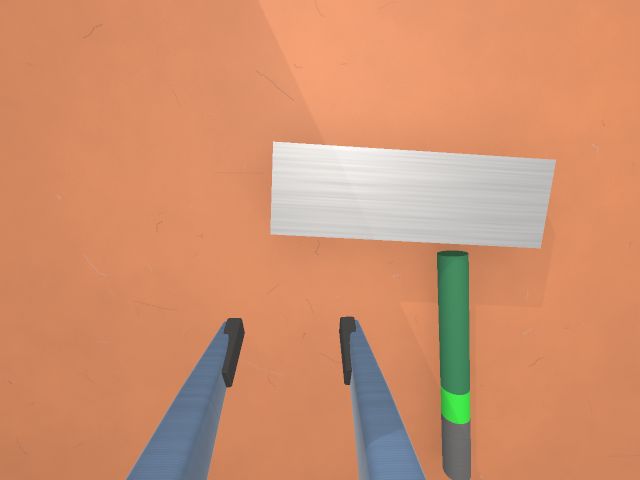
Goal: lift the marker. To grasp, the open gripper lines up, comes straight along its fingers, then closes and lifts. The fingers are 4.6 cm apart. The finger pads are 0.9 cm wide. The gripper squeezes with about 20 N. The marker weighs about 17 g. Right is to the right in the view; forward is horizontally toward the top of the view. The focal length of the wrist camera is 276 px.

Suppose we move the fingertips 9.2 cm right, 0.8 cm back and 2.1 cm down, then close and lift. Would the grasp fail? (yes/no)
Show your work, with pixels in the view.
Open fingertips: [416, 319] and [495, 318]
Their height above the table: 1.0 cm
Way in: clear.
The fingers overlap it by 0.8 cm from their tips.
Width at the pads: 1.5 cm
Once gripped, the pads press on it about 10° from head-on.
Weight: about 17 g
Center of mass: [454, 369]
The pads can hold that.
Answer: no

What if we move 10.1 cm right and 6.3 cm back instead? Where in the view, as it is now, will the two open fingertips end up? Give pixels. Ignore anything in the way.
[443, 436] and [529, 434]

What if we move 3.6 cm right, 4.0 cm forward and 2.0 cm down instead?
[318, 237] and [404, 237]

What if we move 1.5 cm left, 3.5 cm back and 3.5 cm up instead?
[182, 456] and [306, 453]

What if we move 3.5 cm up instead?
[219, 370] and [349, 368]

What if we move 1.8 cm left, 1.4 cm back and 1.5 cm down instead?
[217, 338] and [303, 337]

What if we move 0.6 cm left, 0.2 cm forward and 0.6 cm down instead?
[234, 316] and [326, 315]
